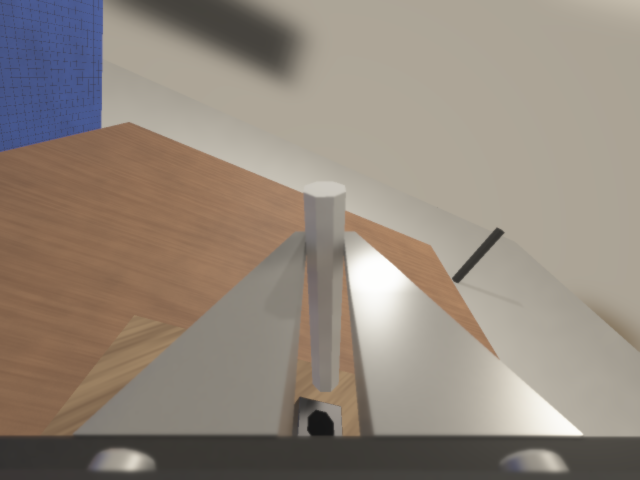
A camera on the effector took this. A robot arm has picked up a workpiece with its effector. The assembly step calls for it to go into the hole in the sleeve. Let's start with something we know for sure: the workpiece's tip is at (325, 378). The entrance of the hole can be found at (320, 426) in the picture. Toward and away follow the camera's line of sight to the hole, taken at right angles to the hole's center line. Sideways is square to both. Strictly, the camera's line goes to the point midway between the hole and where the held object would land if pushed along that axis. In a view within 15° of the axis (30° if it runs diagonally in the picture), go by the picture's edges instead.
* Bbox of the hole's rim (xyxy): [307, 409, 334, 444]
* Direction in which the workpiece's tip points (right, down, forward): [0.01, 0.86, 0.51]
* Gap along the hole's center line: 6.5 mm
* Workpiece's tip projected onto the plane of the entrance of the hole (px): (319, 386)

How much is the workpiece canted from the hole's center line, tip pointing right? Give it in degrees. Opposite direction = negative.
+19

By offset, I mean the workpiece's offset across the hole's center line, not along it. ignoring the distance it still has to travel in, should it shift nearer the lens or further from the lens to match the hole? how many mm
nearer the lens, 11.3 mm

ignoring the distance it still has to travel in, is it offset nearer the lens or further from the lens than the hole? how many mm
further from the lens, 11.3 mm
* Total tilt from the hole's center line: 24°
